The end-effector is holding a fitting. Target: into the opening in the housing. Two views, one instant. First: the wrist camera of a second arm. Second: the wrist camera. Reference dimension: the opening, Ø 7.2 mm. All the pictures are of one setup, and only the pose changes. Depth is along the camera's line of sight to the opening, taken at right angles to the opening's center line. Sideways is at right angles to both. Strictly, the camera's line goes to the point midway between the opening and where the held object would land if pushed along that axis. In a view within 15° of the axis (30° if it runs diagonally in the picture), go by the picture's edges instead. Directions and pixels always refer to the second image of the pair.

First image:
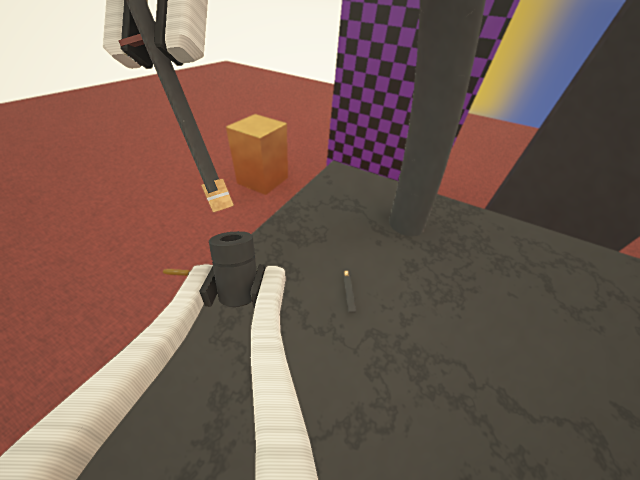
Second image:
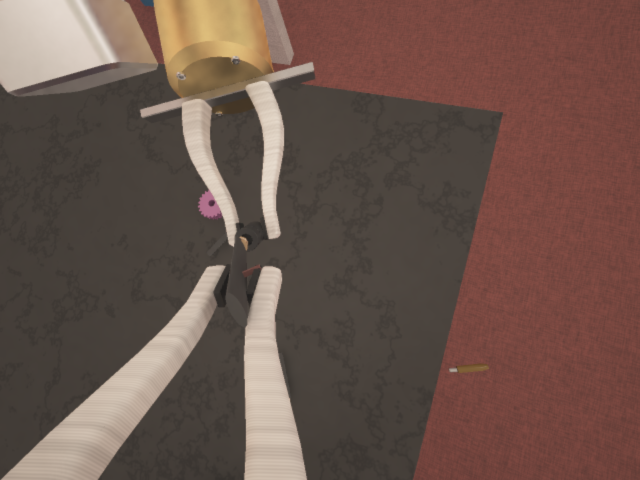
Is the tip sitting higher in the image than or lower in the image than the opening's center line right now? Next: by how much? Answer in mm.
Higher, 1.3 mm
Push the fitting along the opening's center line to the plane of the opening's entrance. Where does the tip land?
(246, 237)
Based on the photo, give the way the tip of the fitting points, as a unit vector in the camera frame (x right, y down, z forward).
[-0.28, -0.24, 0.93]

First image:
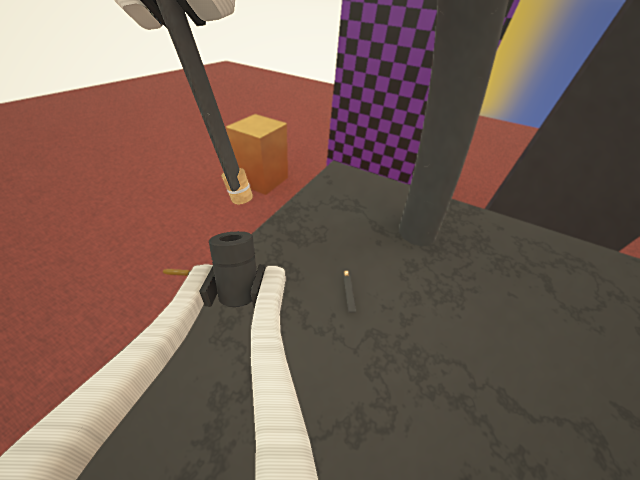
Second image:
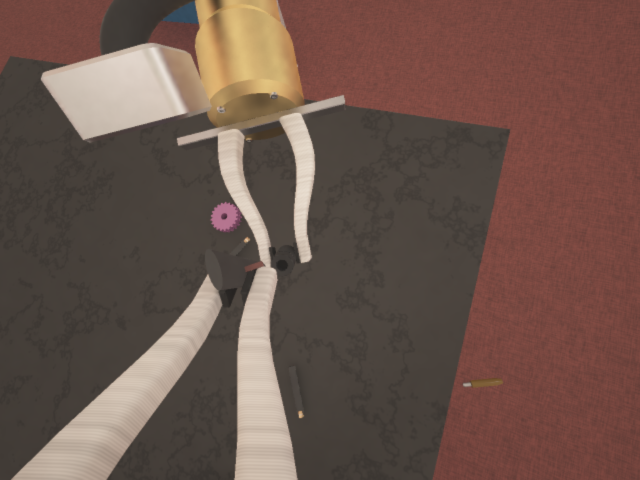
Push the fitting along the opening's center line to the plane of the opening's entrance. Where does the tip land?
(272, 265)
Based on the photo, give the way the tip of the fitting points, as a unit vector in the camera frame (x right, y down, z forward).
[-0.02, 0.14, 0.99]

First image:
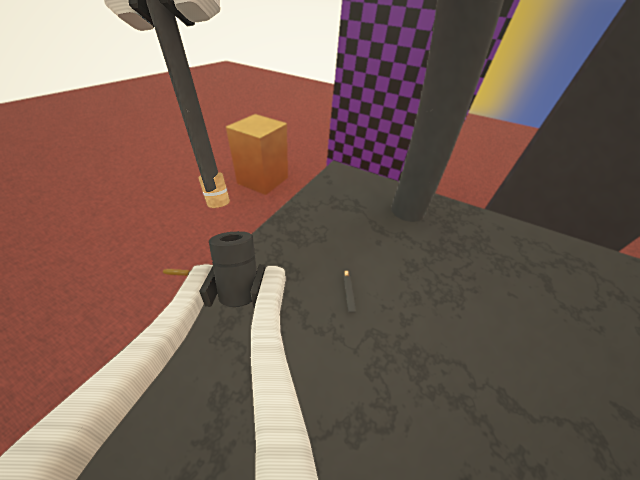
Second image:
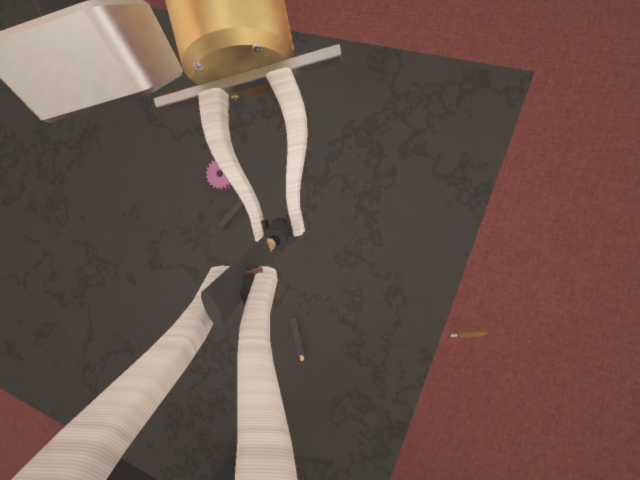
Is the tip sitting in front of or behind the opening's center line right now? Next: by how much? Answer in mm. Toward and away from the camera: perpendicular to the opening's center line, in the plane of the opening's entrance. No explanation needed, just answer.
In front, 3.5 mm
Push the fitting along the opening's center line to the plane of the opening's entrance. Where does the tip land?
(273, 235)
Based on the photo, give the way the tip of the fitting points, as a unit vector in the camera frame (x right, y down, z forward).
[0.01, -0.23, 0.97]

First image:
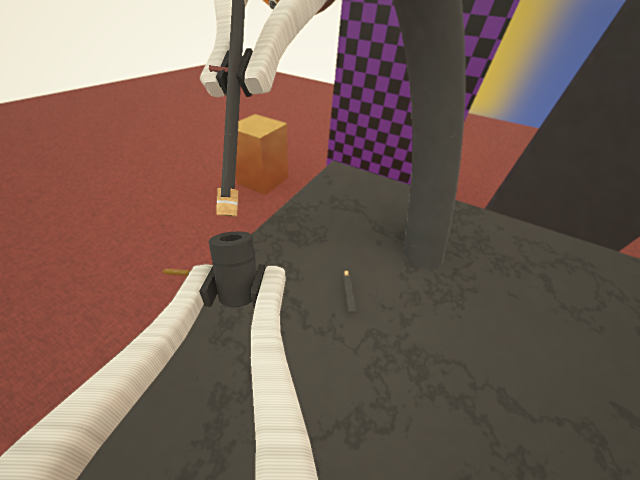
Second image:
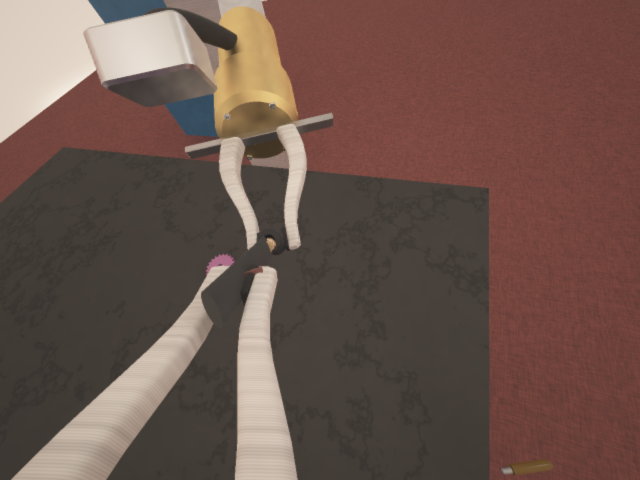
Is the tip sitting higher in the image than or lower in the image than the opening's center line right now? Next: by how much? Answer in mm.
Lower, 2.7 mm
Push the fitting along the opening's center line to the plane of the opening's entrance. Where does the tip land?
(272, 245)
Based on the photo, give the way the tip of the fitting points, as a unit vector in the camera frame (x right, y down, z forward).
[0.01, -0.23, 0.97]
